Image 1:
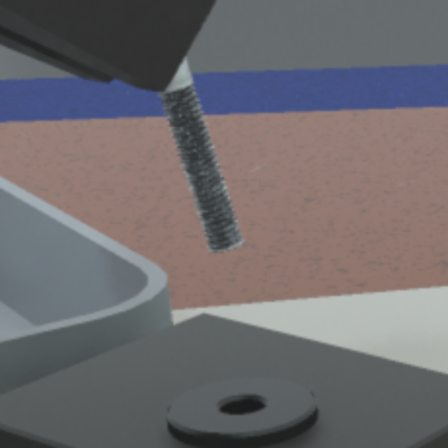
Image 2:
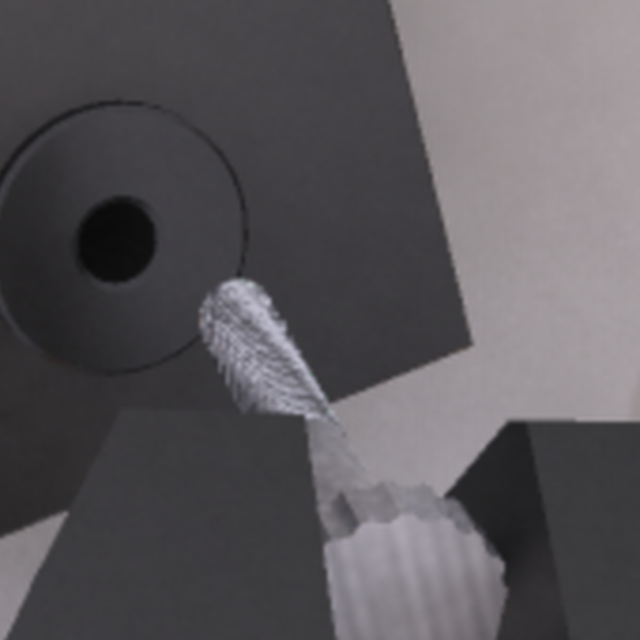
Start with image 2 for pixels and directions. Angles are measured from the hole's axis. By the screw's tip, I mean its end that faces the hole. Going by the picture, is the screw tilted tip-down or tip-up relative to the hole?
tip-up
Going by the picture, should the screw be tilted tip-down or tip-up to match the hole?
tip-down
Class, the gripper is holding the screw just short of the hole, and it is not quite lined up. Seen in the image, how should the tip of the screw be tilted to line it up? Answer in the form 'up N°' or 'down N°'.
down 9°
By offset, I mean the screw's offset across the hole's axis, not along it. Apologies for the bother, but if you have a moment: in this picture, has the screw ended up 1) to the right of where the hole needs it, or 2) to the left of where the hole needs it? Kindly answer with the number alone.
1
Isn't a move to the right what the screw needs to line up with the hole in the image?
No
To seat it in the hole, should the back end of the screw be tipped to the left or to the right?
right
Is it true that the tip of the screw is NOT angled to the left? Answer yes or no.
yes
